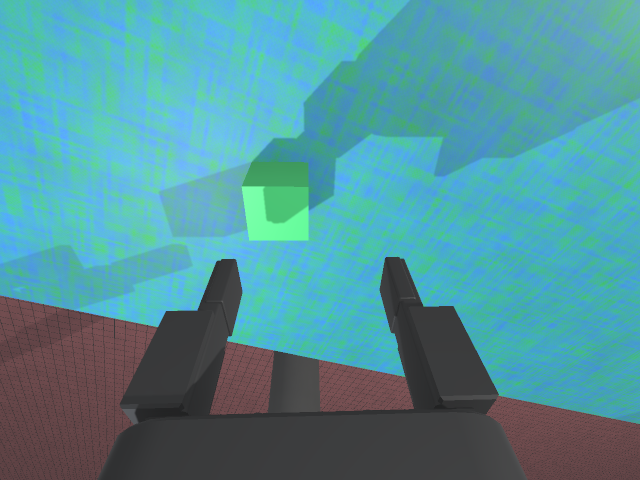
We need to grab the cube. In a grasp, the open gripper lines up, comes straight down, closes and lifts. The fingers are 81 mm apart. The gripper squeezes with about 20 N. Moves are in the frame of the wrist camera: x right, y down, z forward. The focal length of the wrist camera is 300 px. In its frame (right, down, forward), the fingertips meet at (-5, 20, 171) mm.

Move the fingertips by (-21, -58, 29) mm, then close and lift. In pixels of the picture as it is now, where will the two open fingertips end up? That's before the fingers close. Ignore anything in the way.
(219, 182) and (341, 182)

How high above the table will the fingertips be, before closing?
33 mm

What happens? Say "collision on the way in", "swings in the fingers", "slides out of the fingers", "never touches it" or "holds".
holds

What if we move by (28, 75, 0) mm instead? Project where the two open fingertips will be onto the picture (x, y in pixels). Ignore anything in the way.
(289, 408) and (431, 404)

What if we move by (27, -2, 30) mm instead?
(292, 268) and (412, 266)
